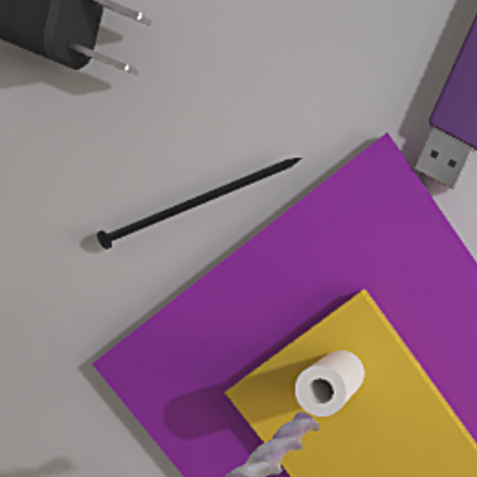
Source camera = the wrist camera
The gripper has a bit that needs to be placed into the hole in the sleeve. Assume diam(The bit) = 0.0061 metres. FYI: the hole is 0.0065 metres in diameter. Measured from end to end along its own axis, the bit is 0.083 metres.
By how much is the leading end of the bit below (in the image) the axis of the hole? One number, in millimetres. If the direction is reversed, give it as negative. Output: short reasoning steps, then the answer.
Leading end at [308, 421], hole at [320, 391]
Gap along the axis ≈ 20.8 mm
Pushed straight in, it lands at [328, 401]
Its miss has a component of 10.2 px down in the image
Scale that way ≈ 3.98 px/mm
Offset = 10.2 / 3.98 = 2.6 mm
Answer: +2.6
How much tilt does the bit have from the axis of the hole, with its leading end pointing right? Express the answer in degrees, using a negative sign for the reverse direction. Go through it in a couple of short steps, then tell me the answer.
Leading end at [308, 421]
30 mm back along its center line: [268, 461]
If it were straight, that would be at [268, 461]
The difference has a component of 0.0 px right
At about 5.51 px/mm, that's 0.0 / 5.51 = 0.0 mm
Its rear end leans asin(0.0 / 30) = 0° that way
Answer: 0
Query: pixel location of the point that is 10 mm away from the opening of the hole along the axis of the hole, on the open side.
[311, 399]
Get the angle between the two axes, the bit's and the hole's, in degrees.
0°
